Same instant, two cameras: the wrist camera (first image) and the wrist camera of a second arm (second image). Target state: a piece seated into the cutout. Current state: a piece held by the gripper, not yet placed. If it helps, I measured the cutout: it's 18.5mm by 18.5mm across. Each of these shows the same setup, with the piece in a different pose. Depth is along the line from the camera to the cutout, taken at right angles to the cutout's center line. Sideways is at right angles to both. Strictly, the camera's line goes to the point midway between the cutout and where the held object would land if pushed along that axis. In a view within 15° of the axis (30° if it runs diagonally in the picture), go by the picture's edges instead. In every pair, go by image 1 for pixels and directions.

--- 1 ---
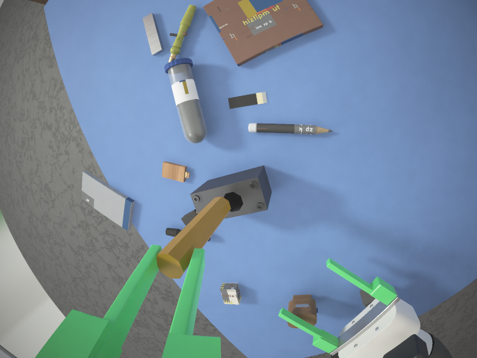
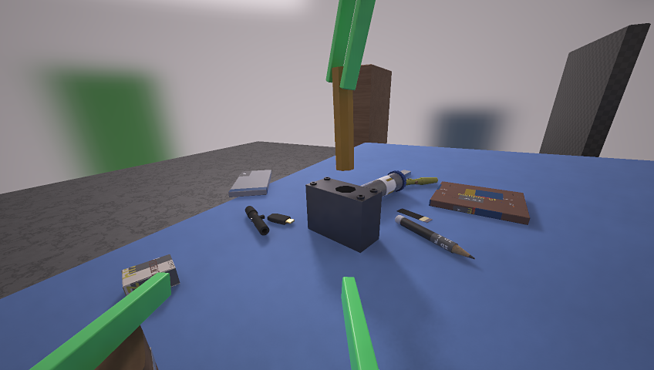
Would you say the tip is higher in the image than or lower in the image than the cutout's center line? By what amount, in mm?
Higher, 2.8 mm
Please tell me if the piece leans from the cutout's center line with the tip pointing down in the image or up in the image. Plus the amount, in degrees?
Up, 1°
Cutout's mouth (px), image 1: [232, 202]
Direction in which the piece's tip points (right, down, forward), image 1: [0.26, -0.28, 0.92]

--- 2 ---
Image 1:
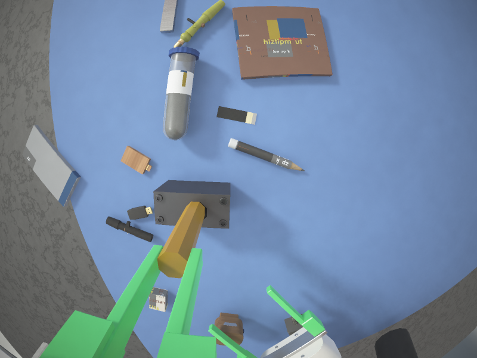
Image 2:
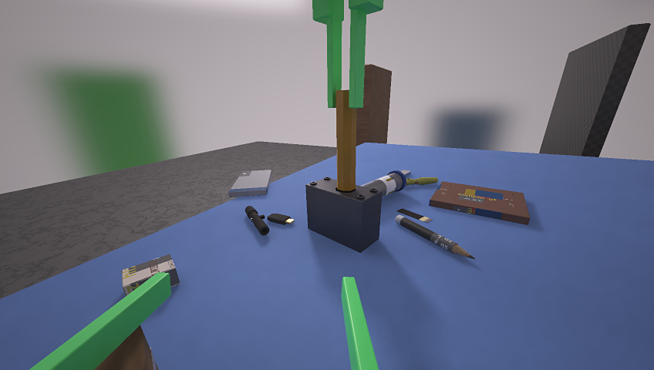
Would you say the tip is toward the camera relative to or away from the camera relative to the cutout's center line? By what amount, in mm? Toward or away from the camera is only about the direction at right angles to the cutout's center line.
Toward, 1.2 mm
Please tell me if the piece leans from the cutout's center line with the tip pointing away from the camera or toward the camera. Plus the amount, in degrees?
Toward, 1°
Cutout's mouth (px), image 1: [196, 212]
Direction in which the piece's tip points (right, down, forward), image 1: [-0.04, -0.21, 0.98]

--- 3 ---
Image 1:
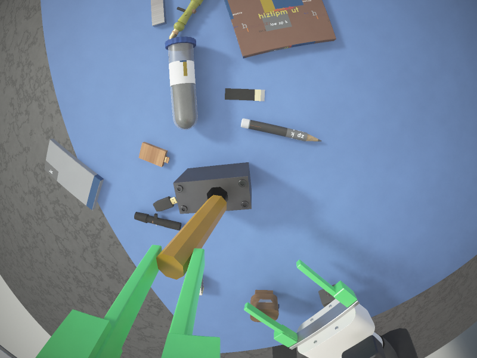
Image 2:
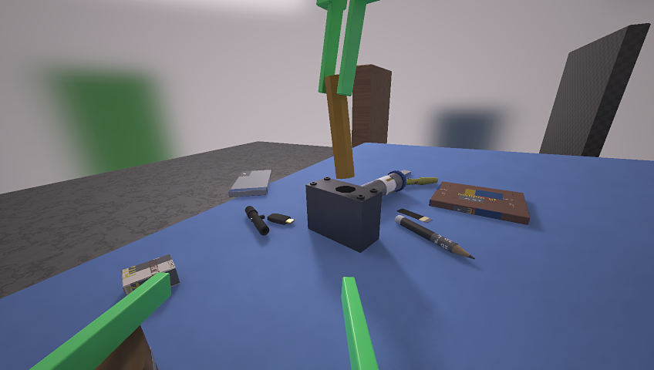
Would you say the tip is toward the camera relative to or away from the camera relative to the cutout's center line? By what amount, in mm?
Away, 1.0 mm
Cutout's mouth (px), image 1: [217, 196]
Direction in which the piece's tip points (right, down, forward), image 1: [0.22, -0.30, 0.93]

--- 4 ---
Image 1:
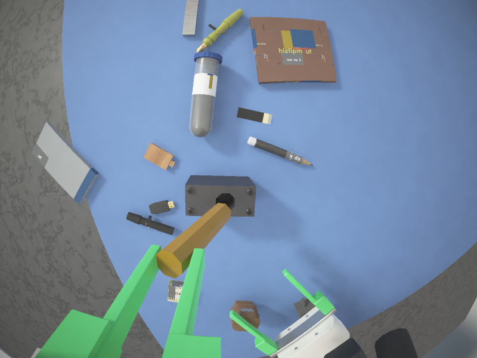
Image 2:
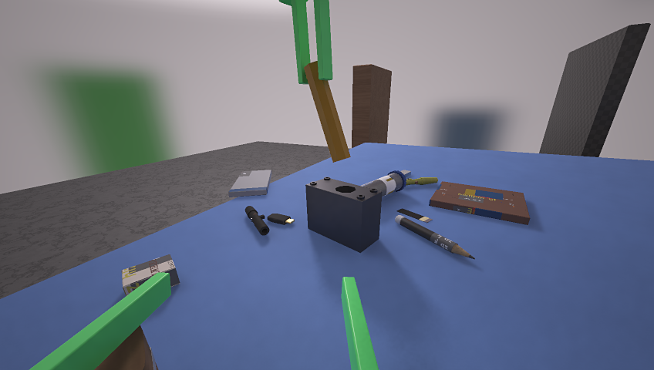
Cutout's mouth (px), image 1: [225, 202]
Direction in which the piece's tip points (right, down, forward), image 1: [0.27, -0.20, 0.94]

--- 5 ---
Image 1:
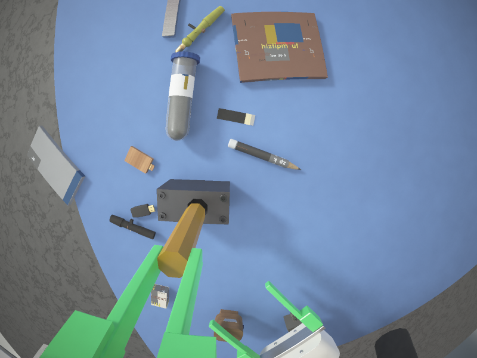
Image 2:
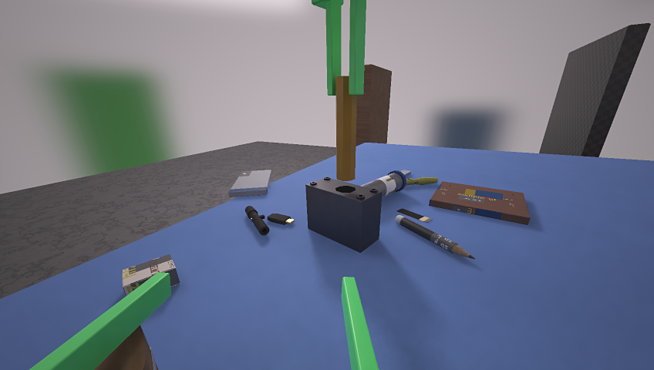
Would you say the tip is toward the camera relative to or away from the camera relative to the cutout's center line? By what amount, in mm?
0.0 mm
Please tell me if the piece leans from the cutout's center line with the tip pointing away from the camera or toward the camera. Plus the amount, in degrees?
0°
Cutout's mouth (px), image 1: [197, 208]
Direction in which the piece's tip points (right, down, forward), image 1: [-0.03, -0.19, 0.98]

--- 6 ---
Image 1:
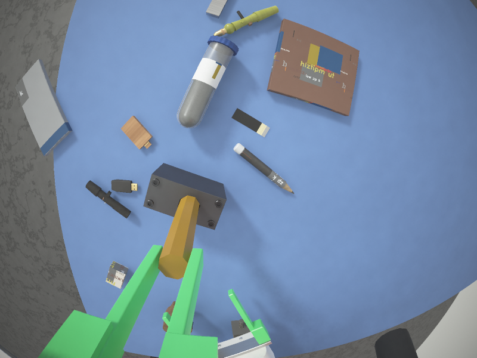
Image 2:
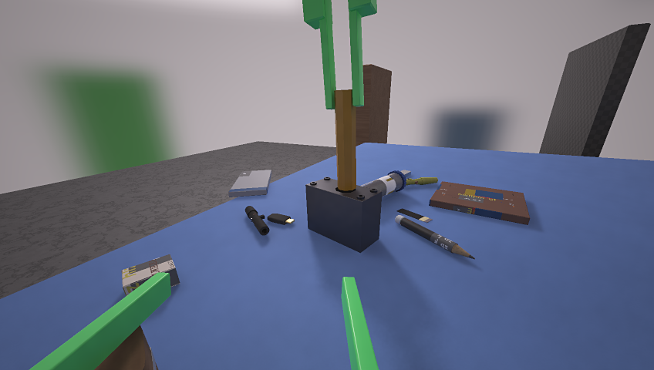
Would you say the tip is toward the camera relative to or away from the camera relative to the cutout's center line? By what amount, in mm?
Toward, 1.9 mm
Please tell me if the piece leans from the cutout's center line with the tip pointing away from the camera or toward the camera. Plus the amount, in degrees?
Toward, 2°
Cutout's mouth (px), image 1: [188, 206]
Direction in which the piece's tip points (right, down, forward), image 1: [-0.10, -0.28, 0.95]
